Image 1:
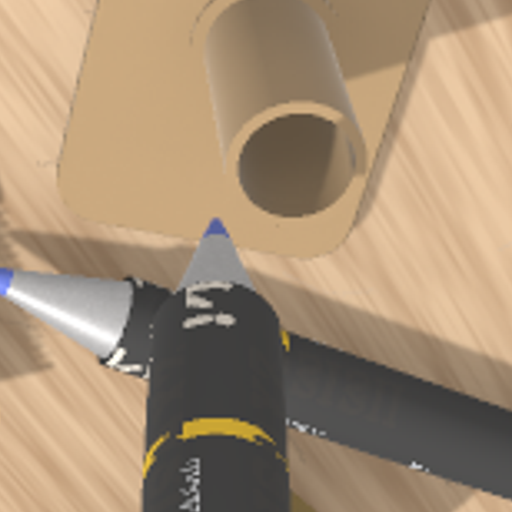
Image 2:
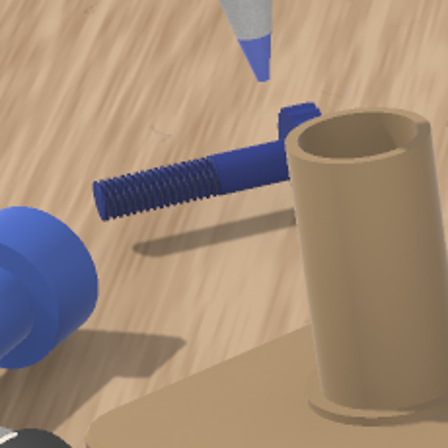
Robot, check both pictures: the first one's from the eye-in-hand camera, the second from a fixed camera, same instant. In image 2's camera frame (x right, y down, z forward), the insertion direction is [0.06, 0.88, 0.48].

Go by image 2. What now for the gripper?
Tilt the held marker's rear end 3.6 deg to the right and 3.3 deg nearer to the camera, pivoting on its leading end. Move the held marker 10.3 mm to the right and 4.2 mm nearer to the camera. Then push it straight in.
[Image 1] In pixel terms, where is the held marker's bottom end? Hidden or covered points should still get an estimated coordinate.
x=216, y=223
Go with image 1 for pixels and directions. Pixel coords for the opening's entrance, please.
x=296, y=166
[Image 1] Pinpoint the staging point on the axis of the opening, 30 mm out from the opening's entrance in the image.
x=331, y=302
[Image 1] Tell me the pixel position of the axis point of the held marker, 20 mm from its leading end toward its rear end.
x=216, y=317
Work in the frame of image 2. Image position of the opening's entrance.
x=357, y=135
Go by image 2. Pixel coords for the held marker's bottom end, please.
x=263, y=80
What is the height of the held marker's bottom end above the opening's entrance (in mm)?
6.9
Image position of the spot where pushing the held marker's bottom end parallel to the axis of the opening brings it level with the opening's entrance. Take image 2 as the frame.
x=271, y=133
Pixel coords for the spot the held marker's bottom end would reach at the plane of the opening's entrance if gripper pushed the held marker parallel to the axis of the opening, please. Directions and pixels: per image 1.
x=211, y=194
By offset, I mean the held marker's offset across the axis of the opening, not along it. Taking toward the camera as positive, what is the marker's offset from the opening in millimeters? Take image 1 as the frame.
-1.4 mm
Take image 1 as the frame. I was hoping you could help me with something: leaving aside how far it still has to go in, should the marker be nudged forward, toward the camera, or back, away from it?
forward
